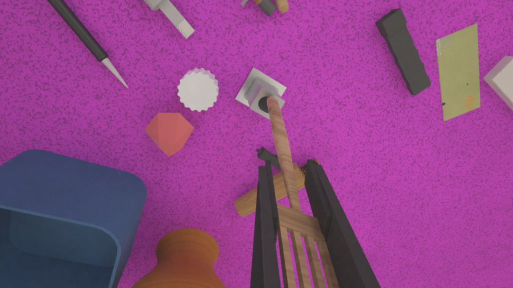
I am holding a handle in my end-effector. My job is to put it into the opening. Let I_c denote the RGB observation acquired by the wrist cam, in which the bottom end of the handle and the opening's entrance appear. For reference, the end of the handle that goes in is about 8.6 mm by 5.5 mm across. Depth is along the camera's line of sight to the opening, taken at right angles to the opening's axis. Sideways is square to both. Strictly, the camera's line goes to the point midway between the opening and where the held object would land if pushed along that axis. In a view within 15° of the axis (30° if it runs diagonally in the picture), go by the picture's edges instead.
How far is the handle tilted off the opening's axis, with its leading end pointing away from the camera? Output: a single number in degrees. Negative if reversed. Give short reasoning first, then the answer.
Leading end at (272, 99)
50 mm back along its center line: (279, 133)
If it were straight, that would be at (286, 121)
The difference has a component of 7.2 px further from the camera
At about 1.66 px/mm, that's 7.2 / 1.66 = 4.3 mm
Its tail end leans asin(4.3 / 50) = 5° that way, so its leading end points nearer to the camera
Final answer: -5

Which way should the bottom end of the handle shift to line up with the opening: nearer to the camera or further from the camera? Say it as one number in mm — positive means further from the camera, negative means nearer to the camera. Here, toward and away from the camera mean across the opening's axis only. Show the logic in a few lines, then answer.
Leading end at (272, 99), opening at (267, 104)
Gap along the axis ≈ 5.0 mm
Pushed straight in, it lands at (270, 97)
Its miss has a component of 4.5 px nearer to the camera
Scale that way ≈ 1.31 px/mm
Offset = 4.5 / 1.31 = 3.4 mm
Final answer: 3.4

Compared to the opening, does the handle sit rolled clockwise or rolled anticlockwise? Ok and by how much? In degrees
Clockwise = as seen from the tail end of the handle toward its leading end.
3 deg anticlockwise

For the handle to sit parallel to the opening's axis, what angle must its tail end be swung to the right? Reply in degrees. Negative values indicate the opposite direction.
8

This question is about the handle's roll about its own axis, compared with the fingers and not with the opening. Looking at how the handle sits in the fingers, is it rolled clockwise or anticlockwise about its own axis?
clockwise

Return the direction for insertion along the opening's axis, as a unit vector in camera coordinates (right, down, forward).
[-0.11, -0.40, 0.91]

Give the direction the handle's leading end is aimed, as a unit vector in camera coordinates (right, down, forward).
[-0.04, -0.53, 0.85]
